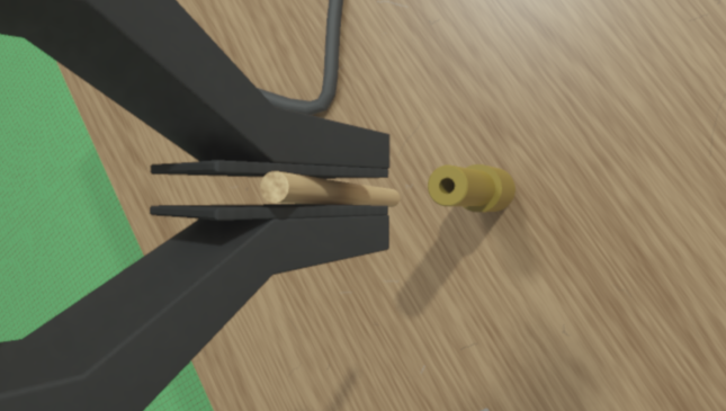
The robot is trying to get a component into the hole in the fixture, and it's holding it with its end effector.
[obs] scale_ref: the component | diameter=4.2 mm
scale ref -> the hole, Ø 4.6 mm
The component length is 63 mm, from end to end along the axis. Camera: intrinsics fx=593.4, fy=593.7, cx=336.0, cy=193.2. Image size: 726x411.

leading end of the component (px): (391, 198)
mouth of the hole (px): (446, 185)
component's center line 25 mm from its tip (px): (358, 195)
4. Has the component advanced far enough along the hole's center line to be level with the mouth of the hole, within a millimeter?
no
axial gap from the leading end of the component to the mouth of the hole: 29.2 mm
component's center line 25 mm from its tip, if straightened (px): (341, 197)
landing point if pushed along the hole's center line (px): (432, 199)
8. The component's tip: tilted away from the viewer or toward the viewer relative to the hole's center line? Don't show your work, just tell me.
away
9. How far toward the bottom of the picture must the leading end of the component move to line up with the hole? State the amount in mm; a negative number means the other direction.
-3.9
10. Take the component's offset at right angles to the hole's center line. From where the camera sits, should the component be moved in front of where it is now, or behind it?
in front
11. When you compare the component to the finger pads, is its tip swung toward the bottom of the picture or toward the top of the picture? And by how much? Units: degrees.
2° down
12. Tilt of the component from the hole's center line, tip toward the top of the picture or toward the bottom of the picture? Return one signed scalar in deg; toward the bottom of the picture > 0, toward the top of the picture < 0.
+1
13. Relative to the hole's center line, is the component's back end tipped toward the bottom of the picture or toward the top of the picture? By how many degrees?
1° up
